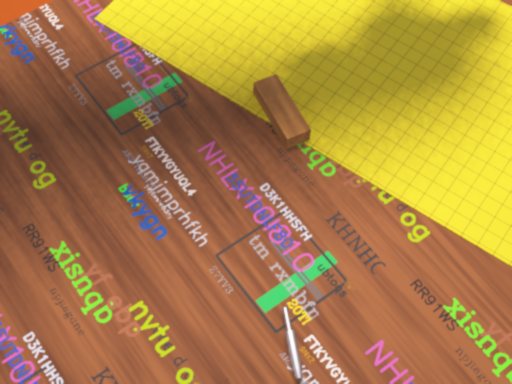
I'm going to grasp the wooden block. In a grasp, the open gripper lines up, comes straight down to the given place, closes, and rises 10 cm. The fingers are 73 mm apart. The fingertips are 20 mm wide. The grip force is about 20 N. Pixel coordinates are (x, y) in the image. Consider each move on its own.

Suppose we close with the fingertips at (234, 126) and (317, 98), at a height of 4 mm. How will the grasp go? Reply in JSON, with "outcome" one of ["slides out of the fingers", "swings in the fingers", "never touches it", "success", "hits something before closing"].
{"outcome": "success"}

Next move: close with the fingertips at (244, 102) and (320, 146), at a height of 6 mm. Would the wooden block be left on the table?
No.

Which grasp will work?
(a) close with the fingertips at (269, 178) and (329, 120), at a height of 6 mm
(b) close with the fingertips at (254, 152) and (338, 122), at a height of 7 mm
(b)

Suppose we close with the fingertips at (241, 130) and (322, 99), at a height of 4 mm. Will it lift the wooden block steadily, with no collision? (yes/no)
yes

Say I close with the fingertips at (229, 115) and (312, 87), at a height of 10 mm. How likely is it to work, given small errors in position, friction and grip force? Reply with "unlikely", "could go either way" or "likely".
likely

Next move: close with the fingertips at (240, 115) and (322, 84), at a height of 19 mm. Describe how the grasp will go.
The fingers miss it, and close on air.
